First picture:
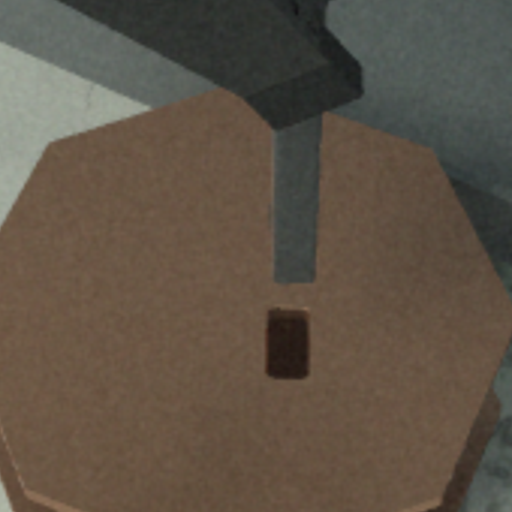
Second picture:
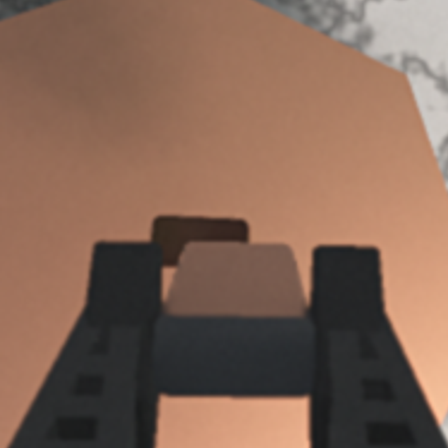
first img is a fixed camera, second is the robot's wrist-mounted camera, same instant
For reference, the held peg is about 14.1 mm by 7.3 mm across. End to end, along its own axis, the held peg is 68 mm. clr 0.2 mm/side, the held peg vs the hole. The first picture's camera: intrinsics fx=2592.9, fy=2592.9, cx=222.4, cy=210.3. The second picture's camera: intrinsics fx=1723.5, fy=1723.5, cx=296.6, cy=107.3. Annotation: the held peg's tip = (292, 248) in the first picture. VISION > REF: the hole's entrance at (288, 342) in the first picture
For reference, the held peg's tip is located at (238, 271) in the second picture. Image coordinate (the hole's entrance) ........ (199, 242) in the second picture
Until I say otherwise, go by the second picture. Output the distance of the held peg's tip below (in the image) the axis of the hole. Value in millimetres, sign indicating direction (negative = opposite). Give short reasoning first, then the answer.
Leading end at (238, 271), hole at (199, 242)
Gap along the axis ≈ 37.4 mm
Pushed straight in, it lands at (221, 244)
Its miss has a component of 1.4 px down in the image
Scale that way ≈ 6.71 px/mm
Offset = 1.4 / 6.71 = 0.2 mm
So: 0.2

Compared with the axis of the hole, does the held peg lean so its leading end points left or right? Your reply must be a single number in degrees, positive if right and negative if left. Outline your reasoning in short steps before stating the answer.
Leading end at (238, 271)
50 mm back along its center line: (235, 326)
If it were straight, that would be at (271, 325)
The difference has a component of 35.4 px left
At about 10.14 px/mm, that's 35.4 / 10.14 = 3.5 mm
Its rear end leans asin(3.5 / 50) = 4° that way, so its leading end points right
So: 4

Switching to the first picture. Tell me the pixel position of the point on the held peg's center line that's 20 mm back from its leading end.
(294, 175)

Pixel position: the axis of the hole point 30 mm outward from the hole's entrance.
(291, 254)

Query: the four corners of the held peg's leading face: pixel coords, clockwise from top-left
(269, 214), (313, 214), (316, 283), (271, 284)

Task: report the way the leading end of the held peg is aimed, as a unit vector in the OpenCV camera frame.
[0.00, 0.59, 0.81]

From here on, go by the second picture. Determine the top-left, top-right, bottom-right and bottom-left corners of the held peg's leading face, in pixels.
(183, 241), (294, 243), (292, 300), (182, 298)

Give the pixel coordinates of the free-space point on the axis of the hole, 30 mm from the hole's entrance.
(209, 263)

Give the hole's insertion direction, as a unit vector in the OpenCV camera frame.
[-0.10, -0.01, 1.00]

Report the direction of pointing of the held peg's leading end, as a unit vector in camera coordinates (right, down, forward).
[-0.03, -0.02, 1.00]

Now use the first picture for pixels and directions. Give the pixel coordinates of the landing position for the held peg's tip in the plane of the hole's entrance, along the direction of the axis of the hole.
(287, 358)
